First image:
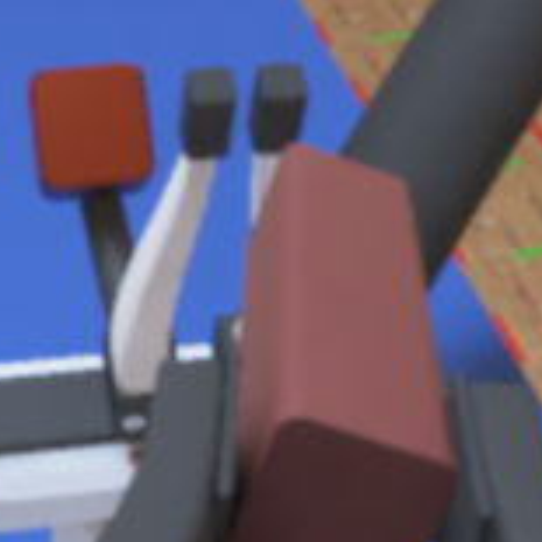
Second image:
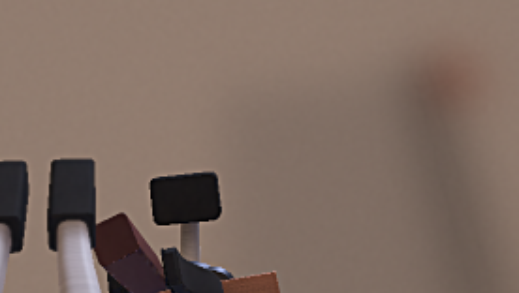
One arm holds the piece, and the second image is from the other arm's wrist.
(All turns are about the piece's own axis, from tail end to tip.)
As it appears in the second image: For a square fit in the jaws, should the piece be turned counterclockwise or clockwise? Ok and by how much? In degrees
16° clockwise
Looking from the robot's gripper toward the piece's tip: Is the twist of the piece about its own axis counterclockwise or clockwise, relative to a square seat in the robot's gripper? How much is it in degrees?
16° clockwise
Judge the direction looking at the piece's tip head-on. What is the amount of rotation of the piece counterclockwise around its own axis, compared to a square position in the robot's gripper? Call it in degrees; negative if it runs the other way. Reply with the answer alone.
16
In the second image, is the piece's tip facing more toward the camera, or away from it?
Toward
